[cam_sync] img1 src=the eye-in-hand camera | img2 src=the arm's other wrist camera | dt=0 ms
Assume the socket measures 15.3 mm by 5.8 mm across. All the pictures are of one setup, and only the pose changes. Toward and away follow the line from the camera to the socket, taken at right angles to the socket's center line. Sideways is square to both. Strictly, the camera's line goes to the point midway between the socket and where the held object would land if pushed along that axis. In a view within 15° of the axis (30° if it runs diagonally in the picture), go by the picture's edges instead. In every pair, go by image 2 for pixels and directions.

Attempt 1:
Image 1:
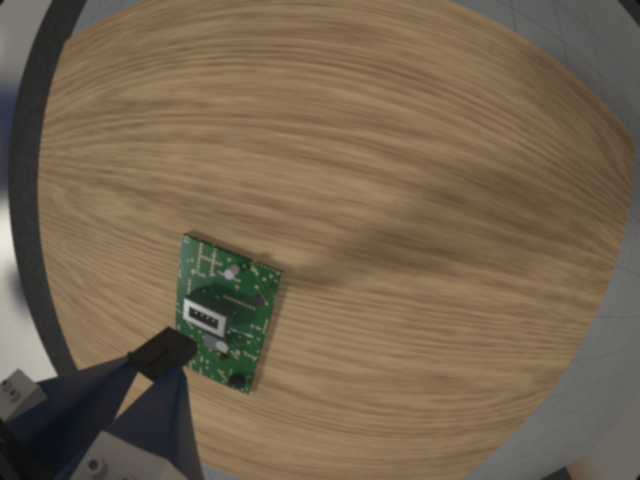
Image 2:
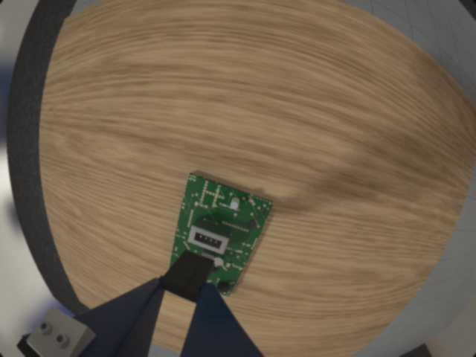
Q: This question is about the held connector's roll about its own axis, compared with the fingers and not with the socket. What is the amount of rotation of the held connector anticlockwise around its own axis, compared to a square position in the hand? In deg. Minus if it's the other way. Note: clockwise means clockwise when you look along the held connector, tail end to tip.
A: -13
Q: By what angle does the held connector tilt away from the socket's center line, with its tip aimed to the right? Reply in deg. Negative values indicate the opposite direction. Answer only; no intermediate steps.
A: +6
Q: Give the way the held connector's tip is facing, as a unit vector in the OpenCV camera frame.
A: [0.21, -0.21, 0.96]

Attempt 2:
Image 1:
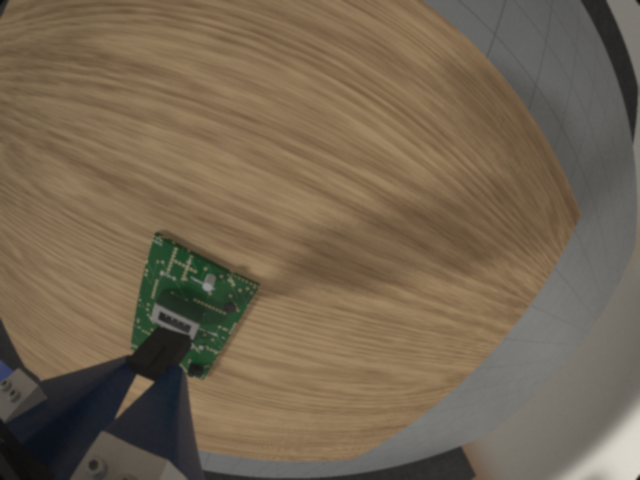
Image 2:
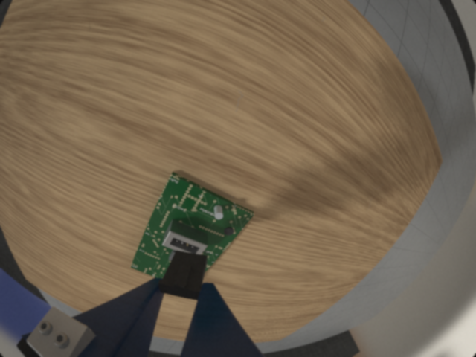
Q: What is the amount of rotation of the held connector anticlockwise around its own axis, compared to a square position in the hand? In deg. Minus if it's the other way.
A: -9
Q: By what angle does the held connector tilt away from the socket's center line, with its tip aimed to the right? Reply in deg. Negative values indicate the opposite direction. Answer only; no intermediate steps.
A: +11
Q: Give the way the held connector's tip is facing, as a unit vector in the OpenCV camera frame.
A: [0.01, -0.26, 0.97]

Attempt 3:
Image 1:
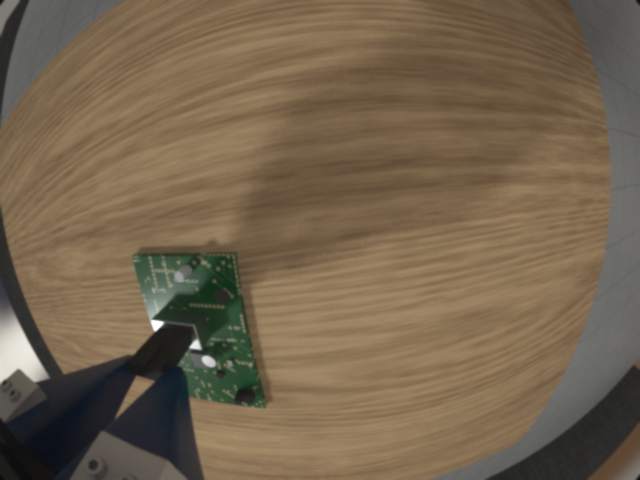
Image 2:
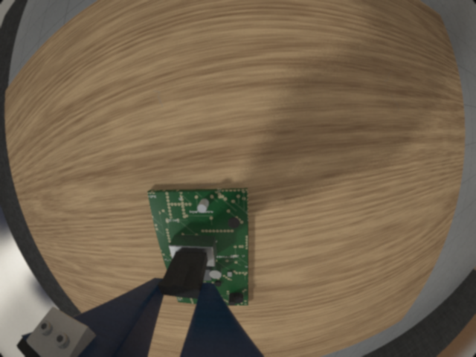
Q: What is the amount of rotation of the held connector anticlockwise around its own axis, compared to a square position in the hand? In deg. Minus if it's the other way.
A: 0
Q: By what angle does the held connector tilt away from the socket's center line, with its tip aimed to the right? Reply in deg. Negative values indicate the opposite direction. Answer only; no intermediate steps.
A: 0
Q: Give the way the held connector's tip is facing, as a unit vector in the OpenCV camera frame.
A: [0.01, -0.26, 0.97]
